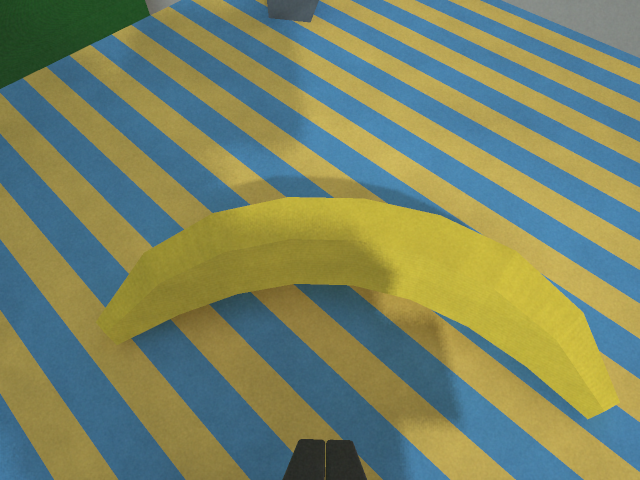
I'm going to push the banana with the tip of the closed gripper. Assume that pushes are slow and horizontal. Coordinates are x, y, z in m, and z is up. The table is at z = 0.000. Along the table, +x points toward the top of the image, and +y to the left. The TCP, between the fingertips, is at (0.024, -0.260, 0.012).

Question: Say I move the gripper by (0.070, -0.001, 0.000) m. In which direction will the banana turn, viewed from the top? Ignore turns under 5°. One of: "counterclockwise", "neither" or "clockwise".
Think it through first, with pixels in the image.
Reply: The push goes from (325, 458) to (325, 216).
In the image, it goes mostly up.
The center of mass is at (354, 269).
The push's line passes left of the center of mass.
Pushing up, left of the center of mass, turns it clockwise.
Answer: clockwise
